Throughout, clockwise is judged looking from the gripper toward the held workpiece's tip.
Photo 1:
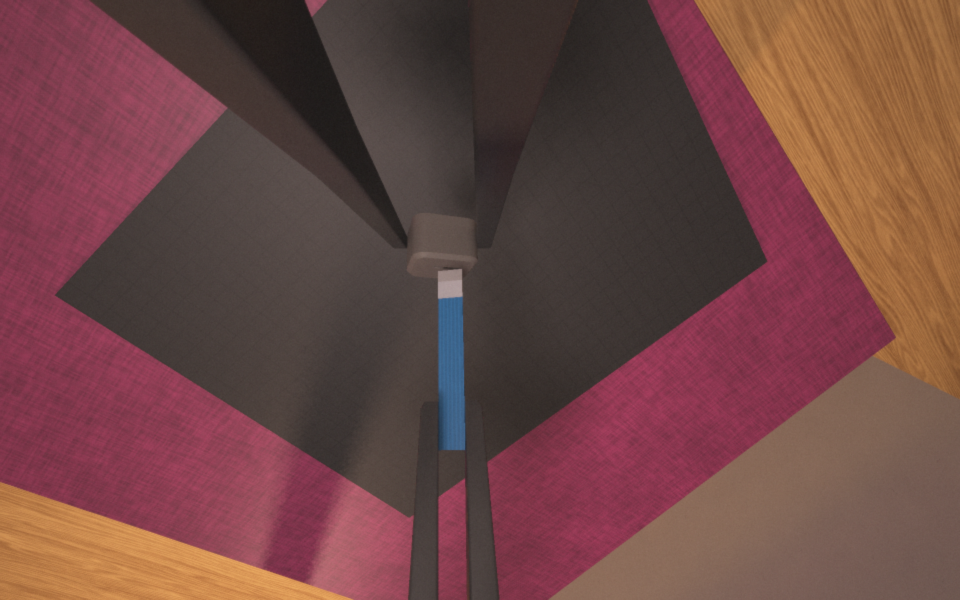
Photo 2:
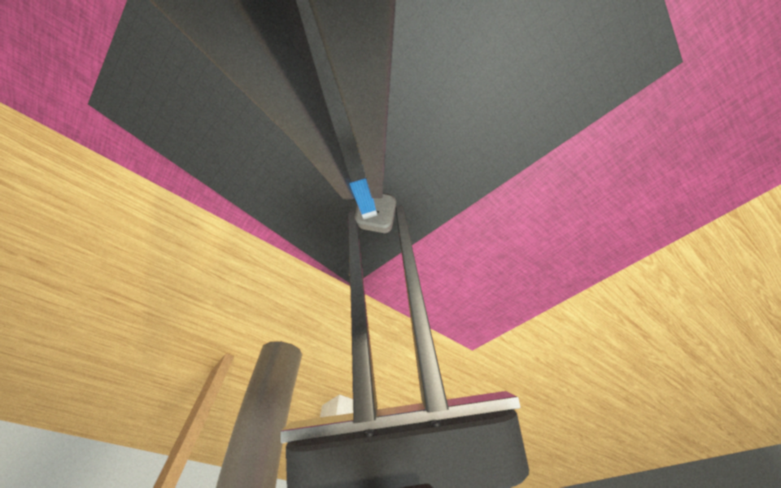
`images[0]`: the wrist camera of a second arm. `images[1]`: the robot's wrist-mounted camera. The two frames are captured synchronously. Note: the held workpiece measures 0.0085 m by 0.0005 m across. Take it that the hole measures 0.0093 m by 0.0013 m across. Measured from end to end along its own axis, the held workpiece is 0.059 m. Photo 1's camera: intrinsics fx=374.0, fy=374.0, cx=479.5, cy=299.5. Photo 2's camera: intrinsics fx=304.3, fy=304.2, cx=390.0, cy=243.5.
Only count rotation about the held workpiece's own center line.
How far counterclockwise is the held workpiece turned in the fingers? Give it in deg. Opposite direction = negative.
17

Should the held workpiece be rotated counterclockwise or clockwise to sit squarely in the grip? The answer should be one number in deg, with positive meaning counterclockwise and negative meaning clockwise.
-17

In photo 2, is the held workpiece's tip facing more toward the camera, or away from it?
Away
